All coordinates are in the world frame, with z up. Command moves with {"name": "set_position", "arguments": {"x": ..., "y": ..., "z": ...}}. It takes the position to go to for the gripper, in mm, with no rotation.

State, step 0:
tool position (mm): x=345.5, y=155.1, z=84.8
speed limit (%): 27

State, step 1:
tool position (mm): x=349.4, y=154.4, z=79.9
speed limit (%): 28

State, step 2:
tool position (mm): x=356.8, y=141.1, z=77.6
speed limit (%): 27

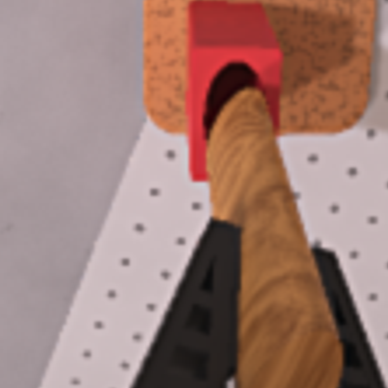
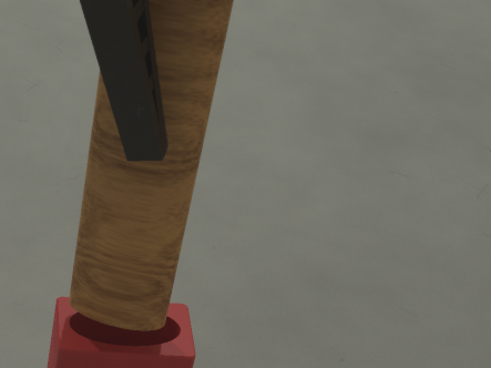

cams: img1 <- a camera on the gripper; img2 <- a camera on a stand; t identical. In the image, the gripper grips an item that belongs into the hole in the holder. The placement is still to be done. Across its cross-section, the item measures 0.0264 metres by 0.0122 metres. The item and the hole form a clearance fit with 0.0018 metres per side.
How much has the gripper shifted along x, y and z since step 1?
x=7.4, y=-13.3, z=-2.3
